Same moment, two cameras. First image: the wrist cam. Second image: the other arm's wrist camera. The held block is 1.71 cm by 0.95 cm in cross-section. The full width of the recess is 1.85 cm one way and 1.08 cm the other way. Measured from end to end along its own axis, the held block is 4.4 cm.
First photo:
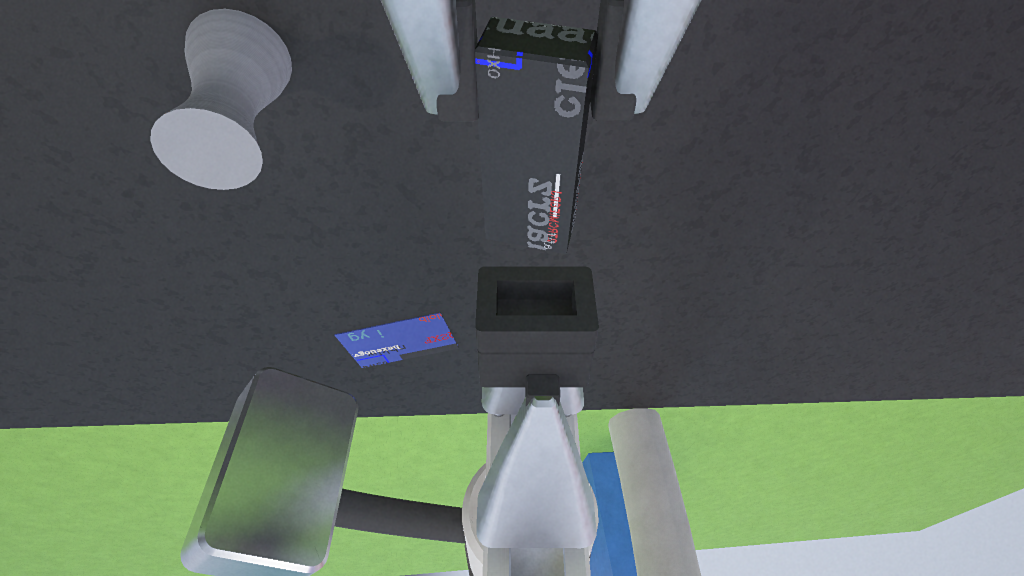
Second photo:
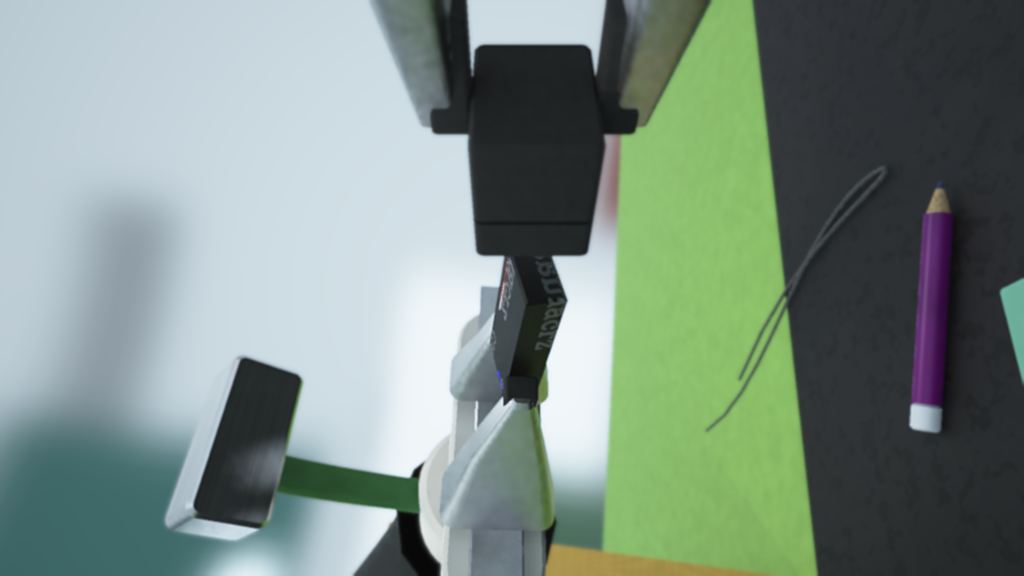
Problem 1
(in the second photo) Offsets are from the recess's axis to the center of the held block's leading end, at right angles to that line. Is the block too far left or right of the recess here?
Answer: right

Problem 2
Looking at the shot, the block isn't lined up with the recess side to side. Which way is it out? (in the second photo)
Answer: Right

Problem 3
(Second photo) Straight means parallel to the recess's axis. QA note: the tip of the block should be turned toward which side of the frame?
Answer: Left

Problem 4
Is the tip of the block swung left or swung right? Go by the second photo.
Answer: It's swung right.

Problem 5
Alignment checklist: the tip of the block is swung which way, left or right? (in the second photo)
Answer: right

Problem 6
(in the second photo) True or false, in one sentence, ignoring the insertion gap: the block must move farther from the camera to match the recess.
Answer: True, it must move farther from the camera.

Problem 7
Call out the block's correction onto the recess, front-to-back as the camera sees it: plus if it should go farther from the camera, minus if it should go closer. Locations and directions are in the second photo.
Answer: +1.6 mm
